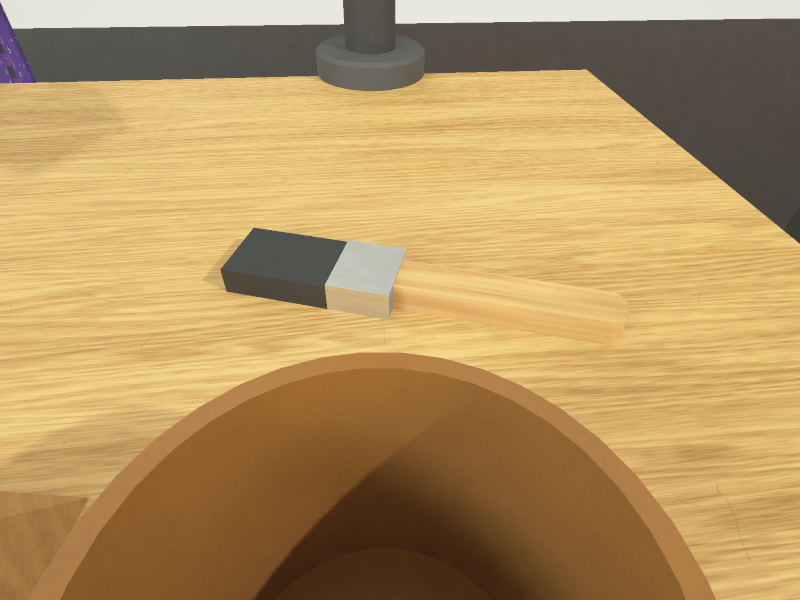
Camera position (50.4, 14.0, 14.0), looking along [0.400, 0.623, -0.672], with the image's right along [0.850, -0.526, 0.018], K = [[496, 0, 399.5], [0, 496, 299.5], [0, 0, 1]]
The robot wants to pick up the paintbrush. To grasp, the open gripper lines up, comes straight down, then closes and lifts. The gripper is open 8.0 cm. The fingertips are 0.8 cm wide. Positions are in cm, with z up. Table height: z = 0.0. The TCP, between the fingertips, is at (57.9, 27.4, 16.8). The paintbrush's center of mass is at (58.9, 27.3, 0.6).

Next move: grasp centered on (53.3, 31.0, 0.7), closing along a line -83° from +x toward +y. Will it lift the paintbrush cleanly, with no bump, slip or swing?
No.
